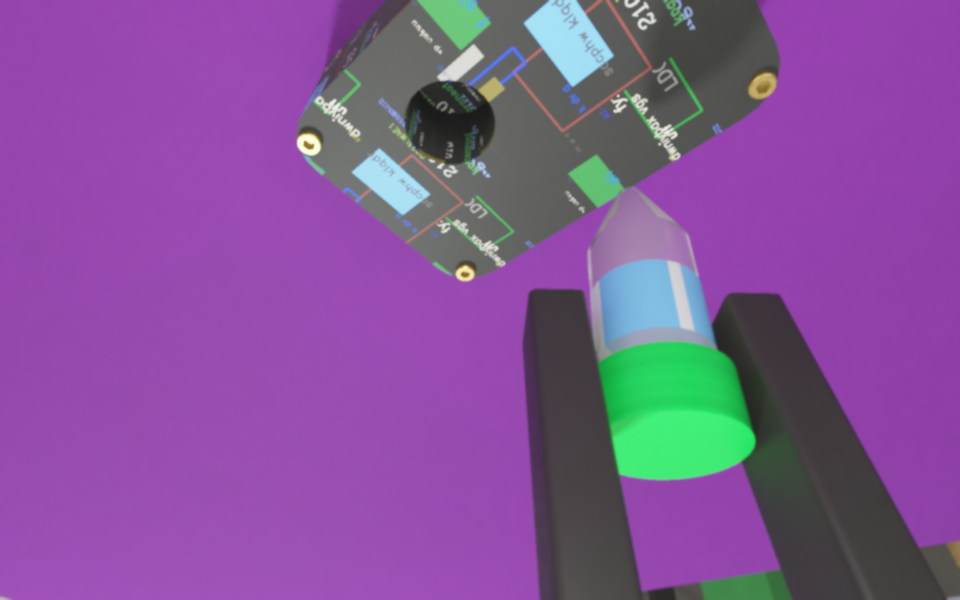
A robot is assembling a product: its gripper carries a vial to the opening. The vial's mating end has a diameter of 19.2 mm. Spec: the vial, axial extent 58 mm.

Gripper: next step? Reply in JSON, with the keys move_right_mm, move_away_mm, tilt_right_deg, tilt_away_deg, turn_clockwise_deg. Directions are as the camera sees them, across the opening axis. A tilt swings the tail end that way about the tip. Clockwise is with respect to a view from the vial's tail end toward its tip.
{"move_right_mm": -37.6, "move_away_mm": -12.3, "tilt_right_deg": 3, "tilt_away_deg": -3, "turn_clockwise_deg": 0}
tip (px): (628, 195)
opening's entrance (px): (449, 124)
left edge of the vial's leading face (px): (617, 196)
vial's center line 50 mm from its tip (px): (662, 403)
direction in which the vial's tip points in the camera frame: [0.07, -0.77, 0.64]
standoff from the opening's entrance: 17.8 mm
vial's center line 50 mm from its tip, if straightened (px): (684, 391)
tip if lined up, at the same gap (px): (444, 168)
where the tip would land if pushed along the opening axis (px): (616, 151)
